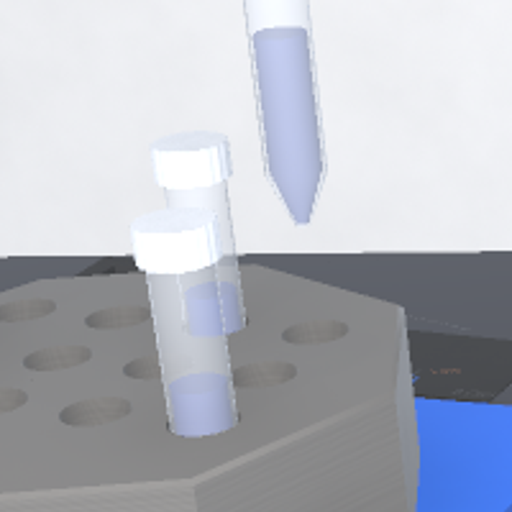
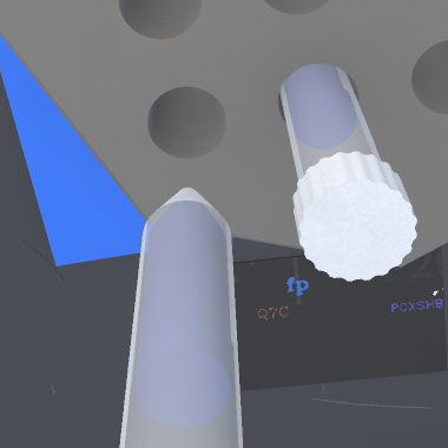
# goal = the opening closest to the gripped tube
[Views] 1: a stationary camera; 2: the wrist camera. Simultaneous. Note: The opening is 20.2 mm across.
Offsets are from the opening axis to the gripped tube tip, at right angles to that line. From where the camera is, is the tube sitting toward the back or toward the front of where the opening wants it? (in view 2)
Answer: back
